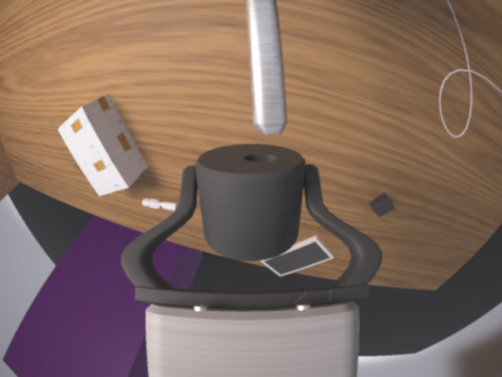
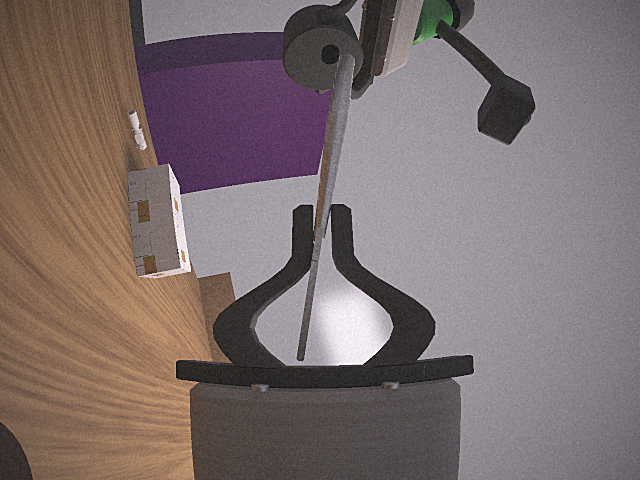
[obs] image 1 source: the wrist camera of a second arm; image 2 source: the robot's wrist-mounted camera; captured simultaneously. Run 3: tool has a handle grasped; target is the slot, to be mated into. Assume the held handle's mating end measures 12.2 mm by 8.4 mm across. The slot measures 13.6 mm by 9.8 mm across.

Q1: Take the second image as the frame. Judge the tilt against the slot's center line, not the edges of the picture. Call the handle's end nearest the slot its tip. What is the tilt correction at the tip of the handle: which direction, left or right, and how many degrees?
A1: Left, 13°
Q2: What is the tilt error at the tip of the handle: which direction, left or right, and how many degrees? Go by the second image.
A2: Right, 13°
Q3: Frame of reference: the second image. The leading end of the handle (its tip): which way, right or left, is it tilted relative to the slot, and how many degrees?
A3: Right, 13°
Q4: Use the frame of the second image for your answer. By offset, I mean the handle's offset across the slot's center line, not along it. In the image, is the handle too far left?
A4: No
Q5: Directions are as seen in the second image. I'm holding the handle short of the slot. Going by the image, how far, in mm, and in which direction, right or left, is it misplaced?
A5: 8.0 mm, right
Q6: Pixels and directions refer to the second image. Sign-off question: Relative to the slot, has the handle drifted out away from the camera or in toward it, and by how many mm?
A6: In toward the camera, 1.1 mm
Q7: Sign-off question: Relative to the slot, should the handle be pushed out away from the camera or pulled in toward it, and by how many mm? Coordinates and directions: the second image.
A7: Out away from the camera, 1.1 mm
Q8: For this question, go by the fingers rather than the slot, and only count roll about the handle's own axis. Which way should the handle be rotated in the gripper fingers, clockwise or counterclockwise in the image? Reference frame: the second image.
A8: Counterclockwise
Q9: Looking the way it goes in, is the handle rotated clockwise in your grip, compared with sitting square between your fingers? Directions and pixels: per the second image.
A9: Yes
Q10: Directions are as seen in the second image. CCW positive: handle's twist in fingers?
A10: -4°
